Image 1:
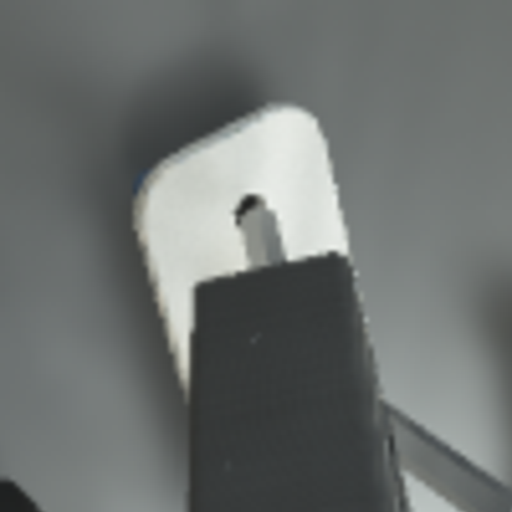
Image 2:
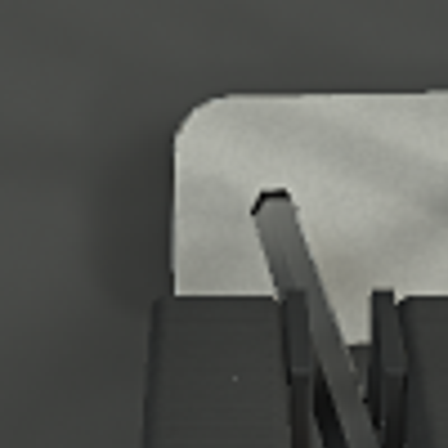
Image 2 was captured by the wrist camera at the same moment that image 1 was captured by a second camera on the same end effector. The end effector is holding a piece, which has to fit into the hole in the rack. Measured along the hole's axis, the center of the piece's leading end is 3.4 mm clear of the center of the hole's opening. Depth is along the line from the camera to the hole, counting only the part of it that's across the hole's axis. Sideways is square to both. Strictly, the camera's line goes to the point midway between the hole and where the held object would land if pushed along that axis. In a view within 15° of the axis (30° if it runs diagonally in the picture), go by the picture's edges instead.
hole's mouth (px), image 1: (250, 211)
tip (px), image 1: (258, 222)
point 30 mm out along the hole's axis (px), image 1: (381, 291)
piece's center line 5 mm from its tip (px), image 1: (263, 242)
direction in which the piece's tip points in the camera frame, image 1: [-0.09, -0.43, 0.90]
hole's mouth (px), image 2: (274, 210)
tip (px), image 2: (276, 217)
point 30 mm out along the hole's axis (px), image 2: (299, 199)
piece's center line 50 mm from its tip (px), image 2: (352, 443)
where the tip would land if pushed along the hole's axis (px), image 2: (273, 218)
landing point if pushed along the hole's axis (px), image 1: (245, 214)
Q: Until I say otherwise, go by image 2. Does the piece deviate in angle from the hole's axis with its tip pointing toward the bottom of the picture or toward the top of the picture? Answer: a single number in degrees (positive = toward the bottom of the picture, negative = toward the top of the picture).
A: -28
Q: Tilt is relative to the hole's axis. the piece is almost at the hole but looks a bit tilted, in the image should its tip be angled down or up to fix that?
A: its tip should be angled down.
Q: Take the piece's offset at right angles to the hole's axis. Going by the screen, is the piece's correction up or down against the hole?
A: The correction is up on the screen.
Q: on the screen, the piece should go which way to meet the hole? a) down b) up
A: b
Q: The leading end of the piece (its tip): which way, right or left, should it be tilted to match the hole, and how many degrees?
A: Right, 4°
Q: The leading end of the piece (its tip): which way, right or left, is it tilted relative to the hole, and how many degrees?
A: Left, 4°
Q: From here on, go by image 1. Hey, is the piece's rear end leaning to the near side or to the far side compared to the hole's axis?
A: near side
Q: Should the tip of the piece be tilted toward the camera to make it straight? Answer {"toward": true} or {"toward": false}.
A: {"toward": true}
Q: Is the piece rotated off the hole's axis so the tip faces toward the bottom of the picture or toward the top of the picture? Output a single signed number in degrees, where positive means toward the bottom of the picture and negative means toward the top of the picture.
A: -24
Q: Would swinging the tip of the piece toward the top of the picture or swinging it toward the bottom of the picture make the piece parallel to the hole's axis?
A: down
